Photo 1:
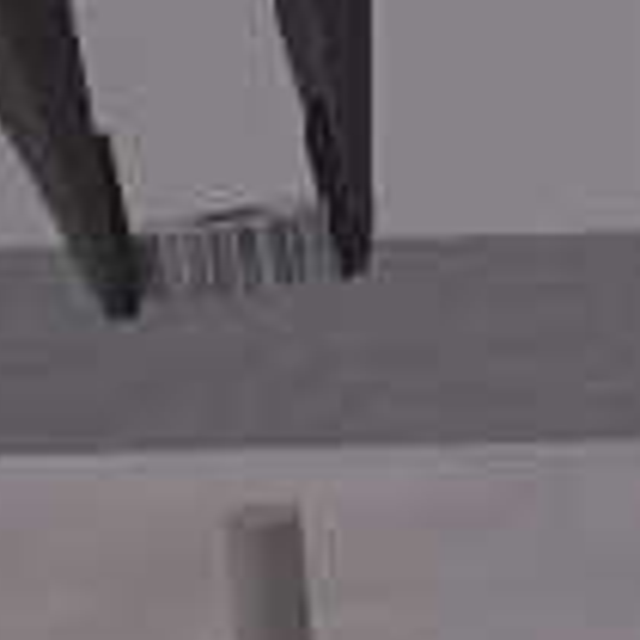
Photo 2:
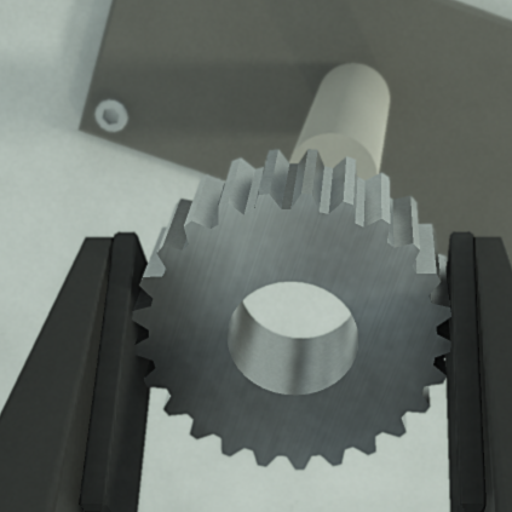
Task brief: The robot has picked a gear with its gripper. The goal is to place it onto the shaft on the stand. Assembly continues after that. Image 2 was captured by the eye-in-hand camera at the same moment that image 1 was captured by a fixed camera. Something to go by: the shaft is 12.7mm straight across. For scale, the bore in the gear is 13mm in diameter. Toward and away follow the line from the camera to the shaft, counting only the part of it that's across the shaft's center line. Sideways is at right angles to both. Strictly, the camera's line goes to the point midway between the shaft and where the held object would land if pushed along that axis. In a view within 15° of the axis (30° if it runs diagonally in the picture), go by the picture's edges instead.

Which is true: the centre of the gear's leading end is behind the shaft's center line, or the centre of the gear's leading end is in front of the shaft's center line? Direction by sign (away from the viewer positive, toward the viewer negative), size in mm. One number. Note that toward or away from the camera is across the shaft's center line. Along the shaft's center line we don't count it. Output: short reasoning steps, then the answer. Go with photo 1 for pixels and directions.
Photo 1: leading end at [240, 282], shaft at [261, 515]
Photo 2: leading end at [299, 285], shaft at [332, 177]
Let g be the gap along the axis, d the offset away from photo 1's camera, and s the offset to the right in photo 1
s ≈ 0.2 mm
In photo 1 it looks 38.6 mm out along the axis: 0.96 g + 0.28 d = 38.6
In photo 2 it looks 12.2 mm out along the axis: 0.32 g + 0.94 d + 0.14 s = 12.2
Solving: g = 40.4 mm, d = -0.8 mm
=> -0.8

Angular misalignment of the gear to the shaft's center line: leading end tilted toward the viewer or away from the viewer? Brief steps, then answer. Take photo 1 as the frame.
If it were straight, the gear would be seen about 77° from end-on
It's seen about 82° from end-on
Its back end leans 82 - 77 = 5° away from the viewer, so its leading end points toward the viewer
=> Toward

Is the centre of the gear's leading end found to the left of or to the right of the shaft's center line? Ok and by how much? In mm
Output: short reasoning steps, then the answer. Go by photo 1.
Leading end at [240, 282], shaft at [261, 515]
Gap along the axis ≈ 40.4 mm
Pushed straight on, it lands at [262, 516]
Its miss has a component of 1.0 px to the right
Scale that way ≈ 6.42 px/mm
Offset = 1.0 / 6.42 = 0.2 mm
=> 0.2 mm right

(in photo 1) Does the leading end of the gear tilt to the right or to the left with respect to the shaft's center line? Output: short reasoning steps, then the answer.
Leading end at [240, 282]
10 mm back along its center line: [231, 223]
If it were straight, that would be at [234, 223]
The difference has a component of 3.6 px to the left
At about 6.51 px/mm, that's 3.6 / 6.51 = 0.6 mm
Its back end leans asin(0.6 / 10) = 3° that way, so its leading end points to the right
=> Right

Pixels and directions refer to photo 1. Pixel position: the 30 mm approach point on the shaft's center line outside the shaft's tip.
[244, 342]

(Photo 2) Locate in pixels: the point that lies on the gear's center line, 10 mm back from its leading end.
[293, 333]

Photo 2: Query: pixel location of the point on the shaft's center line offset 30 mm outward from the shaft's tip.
[310, 256]

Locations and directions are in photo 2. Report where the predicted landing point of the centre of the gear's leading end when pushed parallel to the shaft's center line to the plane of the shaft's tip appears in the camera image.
[331, 172]
